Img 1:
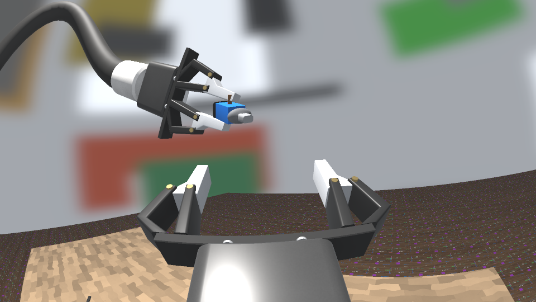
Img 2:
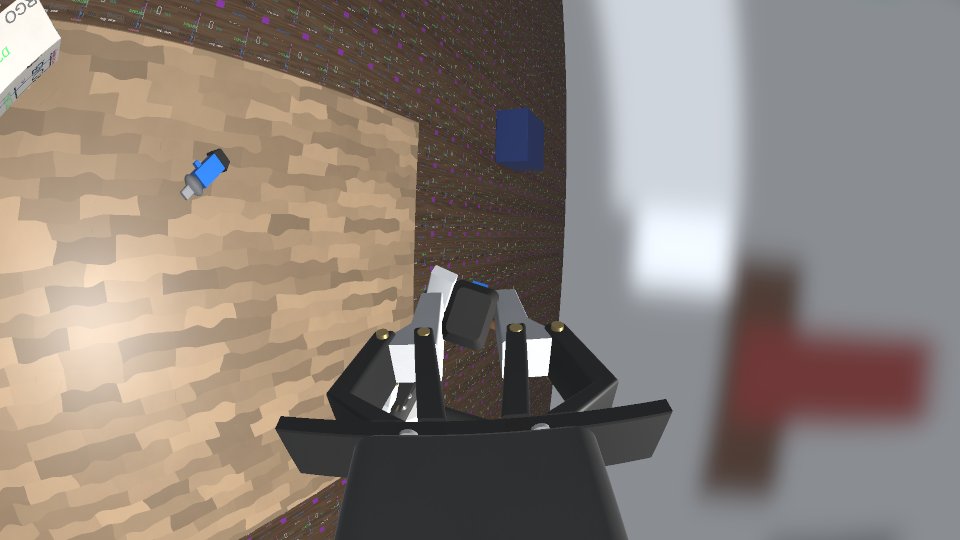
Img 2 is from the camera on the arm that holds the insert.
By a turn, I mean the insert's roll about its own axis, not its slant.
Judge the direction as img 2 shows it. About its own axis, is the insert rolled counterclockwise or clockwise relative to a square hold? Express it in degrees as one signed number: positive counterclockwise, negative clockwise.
-21

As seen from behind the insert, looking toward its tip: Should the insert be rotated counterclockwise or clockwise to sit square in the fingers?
Counterclockwise

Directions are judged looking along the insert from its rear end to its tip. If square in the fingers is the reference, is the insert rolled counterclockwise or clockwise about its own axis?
Clockwise
